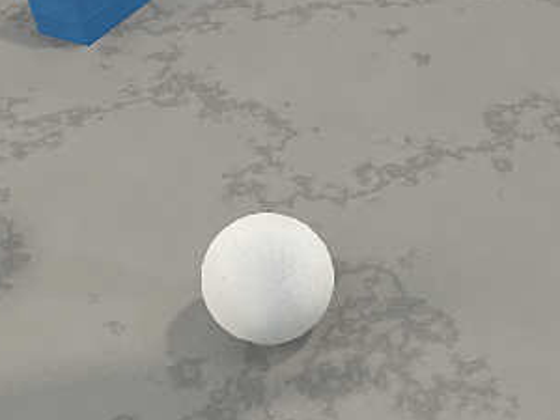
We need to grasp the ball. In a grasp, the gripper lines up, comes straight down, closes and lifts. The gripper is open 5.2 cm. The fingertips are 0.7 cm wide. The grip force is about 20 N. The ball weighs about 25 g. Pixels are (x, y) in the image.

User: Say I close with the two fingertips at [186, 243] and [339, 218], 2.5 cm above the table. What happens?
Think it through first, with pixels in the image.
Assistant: Way in: clear.
The fingers overlap it by 0.9 cm from their tips.
They meet a corner or a slope.
That's too steep for friction to hold.
Answer: It slips out as the fingers close.
